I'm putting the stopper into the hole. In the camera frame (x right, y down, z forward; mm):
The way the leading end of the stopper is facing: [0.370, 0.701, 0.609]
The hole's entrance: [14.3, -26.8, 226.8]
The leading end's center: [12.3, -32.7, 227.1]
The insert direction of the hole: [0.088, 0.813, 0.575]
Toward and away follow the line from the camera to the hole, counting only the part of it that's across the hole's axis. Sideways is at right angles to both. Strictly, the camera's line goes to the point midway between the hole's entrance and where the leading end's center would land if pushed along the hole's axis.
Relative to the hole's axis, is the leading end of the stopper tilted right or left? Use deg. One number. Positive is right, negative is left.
17
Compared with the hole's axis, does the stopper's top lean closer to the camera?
Yes
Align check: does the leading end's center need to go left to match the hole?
No
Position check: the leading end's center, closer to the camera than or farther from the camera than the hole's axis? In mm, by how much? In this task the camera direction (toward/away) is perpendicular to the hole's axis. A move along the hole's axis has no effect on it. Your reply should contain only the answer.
Farther, 3.6 mm
